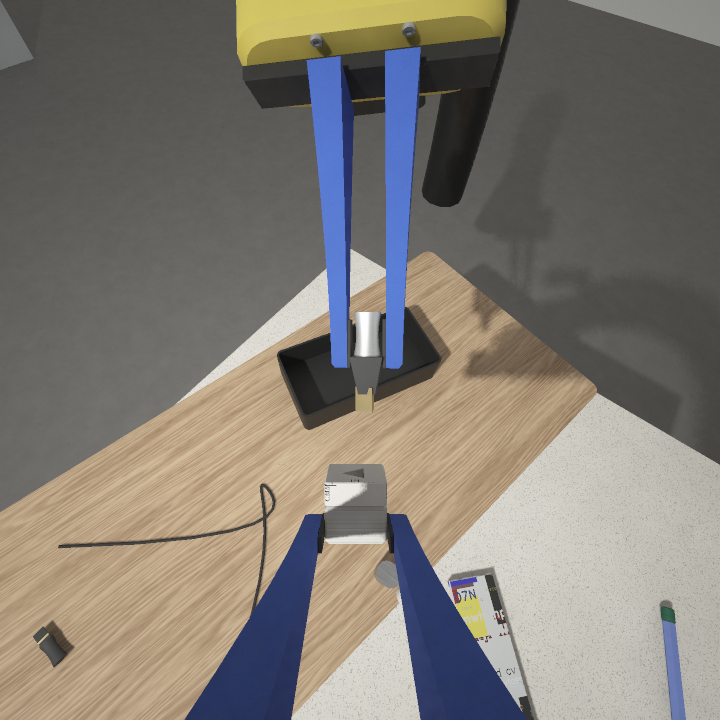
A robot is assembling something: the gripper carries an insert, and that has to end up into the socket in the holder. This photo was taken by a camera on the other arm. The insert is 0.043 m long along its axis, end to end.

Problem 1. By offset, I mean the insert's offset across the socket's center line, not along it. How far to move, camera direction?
14.6 mm toward the camera.

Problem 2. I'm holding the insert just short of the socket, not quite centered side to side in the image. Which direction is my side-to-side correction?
Leftward.

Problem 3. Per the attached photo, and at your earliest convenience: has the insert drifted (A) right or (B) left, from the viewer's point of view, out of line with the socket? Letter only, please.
A
